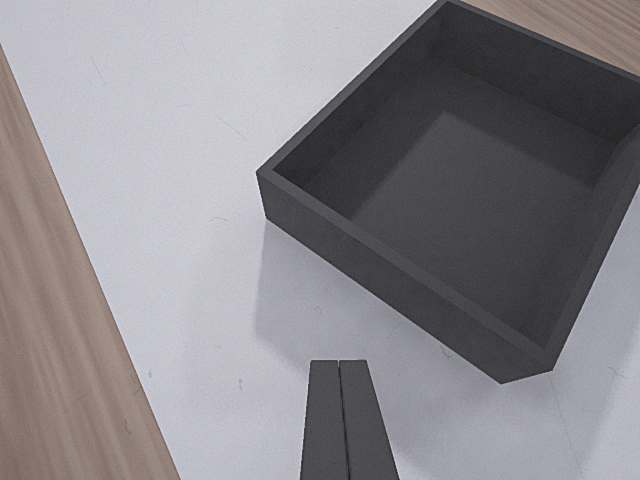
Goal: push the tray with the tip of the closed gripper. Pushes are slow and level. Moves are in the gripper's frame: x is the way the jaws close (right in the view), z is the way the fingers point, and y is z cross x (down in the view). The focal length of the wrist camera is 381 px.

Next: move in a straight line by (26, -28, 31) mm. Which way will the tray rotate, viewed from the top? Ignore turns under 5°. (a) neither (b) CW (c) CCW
a

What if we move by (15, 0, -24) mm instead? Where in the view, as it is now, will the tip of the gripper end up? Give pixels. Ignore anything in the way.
(404, 442)
